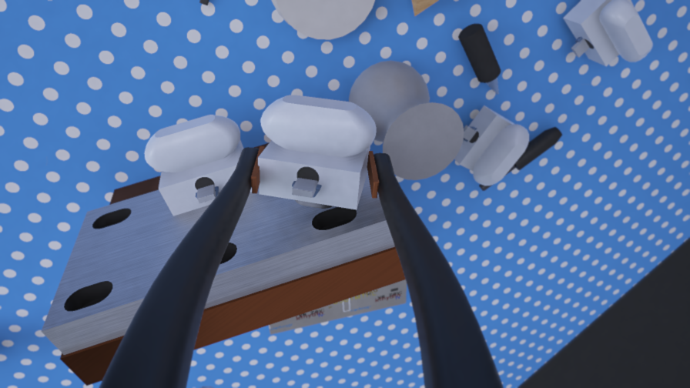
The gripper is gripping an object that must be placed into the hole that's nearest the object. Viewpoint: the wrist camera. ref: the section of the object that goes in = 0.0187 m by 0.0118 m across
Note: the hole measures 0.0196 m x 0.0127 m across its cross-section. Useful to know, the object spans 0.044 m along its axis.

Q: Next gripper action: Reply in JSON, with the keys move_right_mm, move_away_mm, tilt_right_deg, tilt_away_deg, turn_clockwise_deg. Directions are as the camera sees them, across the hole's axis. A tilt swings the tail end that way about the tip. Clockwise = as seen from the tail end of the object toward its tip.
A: {"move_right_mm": 5.6, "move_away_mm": -9.0, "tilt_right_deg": -16, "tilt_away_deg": -2, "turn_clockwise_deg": -25}
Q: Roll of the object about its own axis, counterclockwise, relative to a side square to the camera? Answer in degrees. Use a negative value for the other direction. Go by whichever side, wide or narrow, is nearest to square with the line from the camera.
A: -12
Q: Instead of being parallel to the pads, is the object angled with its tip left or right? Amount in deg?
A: 0°
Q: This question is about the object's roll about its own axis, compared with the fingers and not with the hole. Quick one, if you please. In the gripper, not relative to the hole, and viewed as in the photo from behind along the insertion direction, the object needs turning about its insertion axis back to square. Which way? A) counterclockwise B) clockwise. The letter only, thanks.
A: A
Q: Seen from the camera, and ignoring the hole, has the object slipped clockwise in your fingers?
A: Yes
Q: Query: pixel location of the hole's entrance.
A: (334, 217)
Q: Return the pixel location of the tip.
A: (315, 200)
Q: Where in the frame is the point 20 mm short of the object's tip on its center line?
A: (317, 158)
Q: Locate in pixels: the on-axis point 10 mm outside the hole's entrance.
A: (329, 199)
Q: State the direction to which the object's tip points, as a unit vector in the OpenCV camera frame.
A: [-0.06, 0.85, 0.52]
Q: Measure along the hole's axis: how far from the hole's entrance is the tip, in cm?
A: 0.49 cm
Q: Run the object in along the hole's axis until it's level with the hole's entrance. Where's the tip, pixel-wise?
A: (318, 208)
